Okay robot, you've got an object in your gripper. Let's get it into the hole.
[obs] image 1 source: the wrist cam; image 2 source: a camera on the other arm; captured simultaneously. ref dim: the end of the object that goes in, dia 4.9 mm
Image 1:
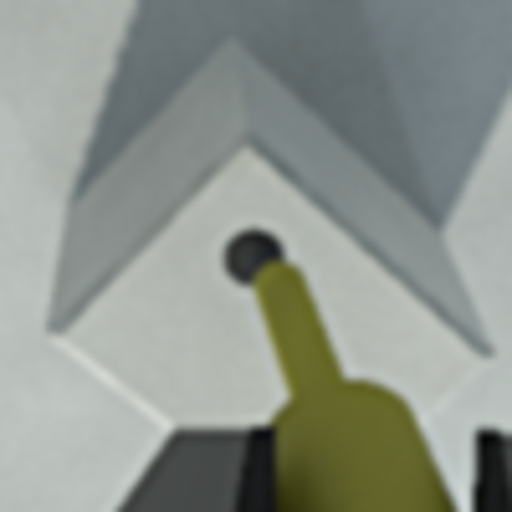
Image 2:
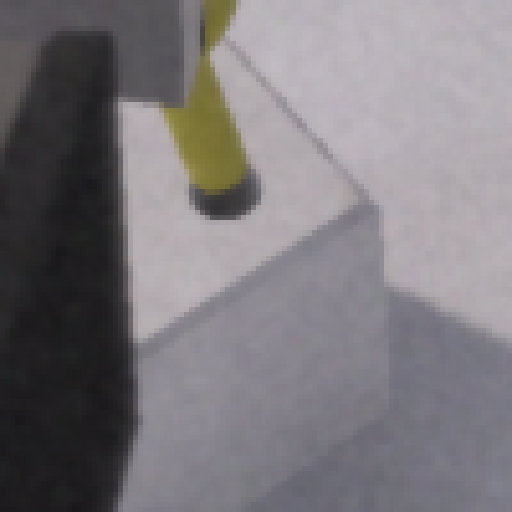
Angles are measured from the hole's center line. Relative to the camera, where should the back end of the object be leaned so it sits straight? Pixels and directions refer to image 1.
Toward the camera

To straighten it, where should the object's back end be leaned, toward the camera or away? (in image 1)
It should be leaned toward the camera.

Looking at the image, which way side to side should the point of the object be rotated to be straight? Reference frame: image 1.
Right

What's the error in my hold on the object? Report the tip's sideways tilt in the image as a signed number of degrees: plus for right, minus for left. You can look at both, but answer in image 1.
-5°

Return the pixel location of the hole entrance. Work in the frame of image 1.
[254, 258]

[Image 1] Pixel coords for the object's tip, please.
[279, 283]

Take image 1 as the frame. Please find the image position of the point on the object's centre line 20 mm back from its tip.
[323, 405]

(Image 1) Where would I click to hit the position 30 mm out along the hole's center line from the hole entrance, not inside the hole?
[275, 409]

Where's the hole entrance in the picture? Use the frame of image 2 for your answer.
[225, 189]

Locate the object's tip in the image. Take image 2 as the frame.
[217, 165]

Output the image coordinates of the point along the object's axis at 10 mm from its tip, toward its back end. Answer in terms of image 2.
[193, 105]

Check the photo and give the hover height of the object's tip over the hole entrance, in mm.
6.4

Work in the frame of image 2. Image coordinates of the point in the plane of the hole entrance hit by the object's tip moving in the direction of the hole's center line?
[222, 209]

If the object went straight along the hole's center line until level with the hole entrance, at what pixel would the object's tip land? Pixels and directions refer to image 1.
[274, 256]
